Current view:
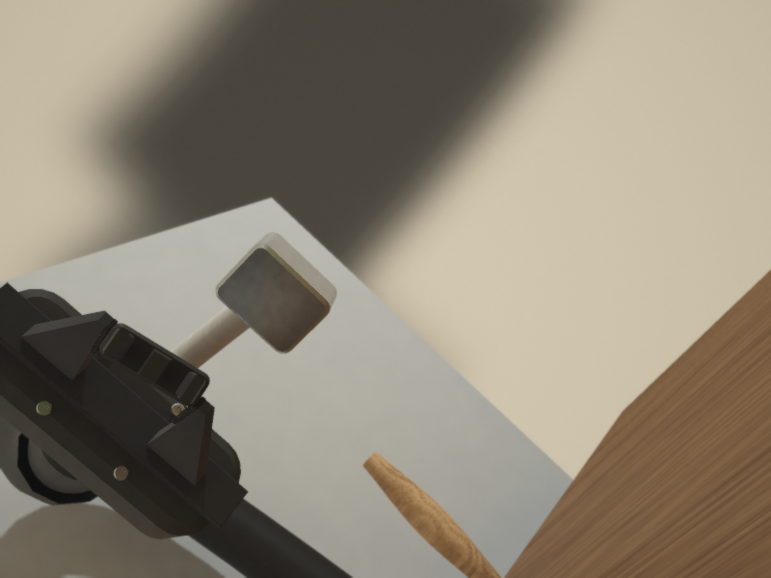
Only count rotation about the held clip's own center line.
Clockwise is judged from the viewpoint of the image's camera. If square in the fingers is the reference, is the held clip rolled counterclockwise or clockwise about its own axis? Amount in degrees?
Counterclockwise, 10 degrees
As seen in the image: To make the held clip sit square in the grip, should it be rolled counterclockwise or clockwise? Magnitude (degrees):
Clockwise, 10 degrees
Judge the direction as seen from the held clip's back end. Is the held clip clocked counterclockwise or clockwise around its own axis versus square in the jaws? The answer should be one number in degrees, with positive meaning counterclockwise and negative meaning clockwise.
-10
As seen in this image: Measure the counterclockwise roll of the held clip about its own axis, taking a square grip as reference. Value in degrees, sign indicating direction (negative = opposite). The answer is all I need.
10
